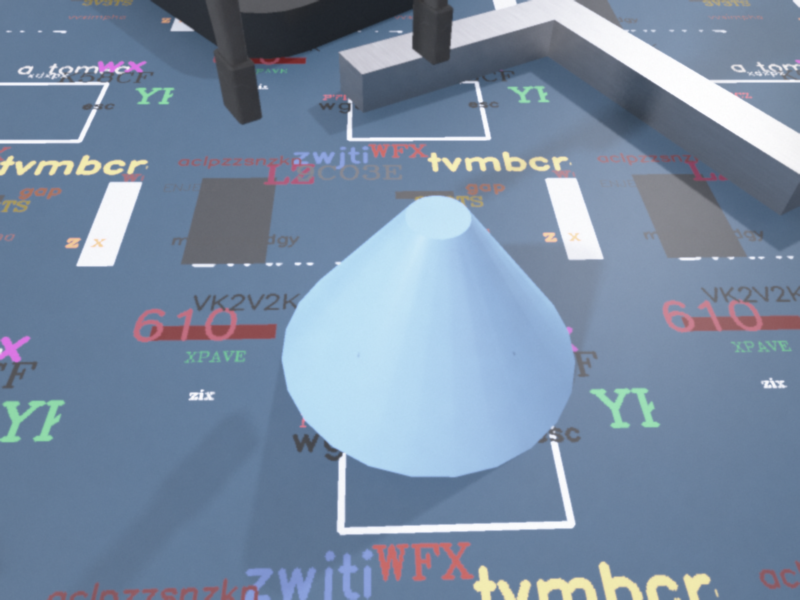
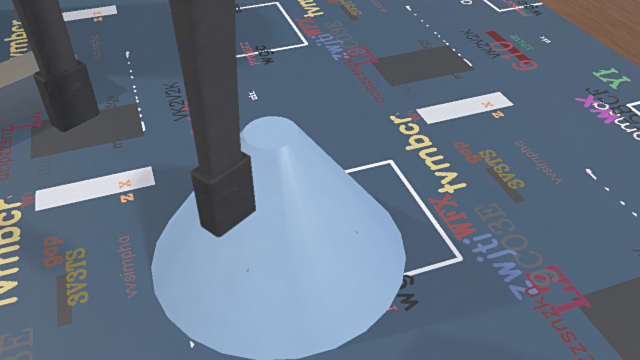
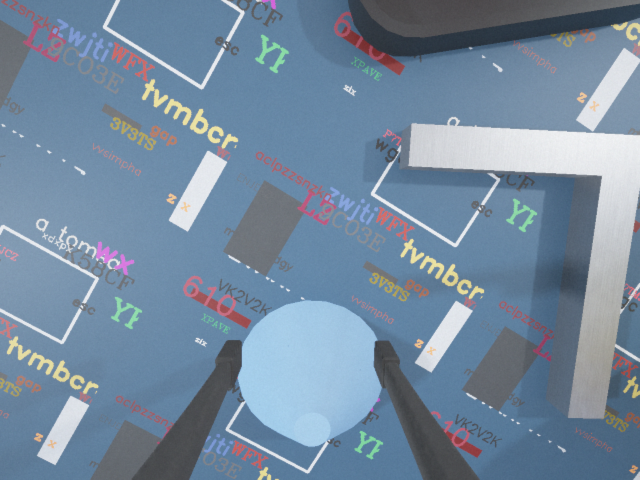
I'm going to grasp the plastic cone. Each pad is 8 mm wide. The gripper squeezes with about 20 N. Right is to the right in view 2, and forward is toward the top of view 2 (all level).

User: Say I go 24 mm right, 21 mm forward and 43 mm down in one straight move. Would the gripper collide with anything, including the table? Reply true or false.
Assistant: true
